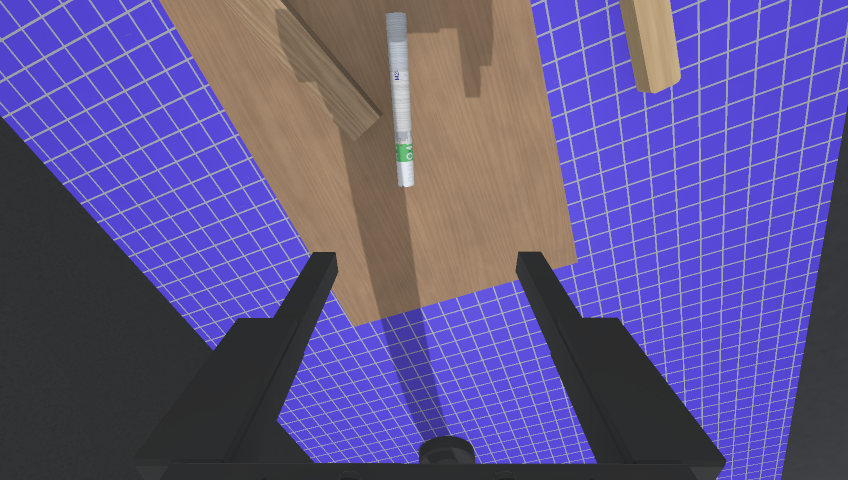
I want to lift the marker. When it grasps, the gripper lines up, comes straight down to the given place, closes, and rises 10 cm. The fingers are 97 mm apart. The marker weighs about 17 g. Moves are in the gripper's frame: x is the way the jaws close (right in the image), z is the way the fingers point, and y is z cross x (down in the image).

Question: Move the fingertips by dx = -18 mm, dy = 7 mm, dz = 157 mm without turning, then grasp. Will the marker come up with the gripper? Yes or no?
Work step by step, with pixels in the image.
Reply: Open fingertips: (357, 184) and (457, 184)
Their height above the table: 13 mm
Way in: clear.
The fingers overlap it by 3 mm from their tips.
They meet a corner or a slope.
That's too steep for friction to hold.
Answer: No
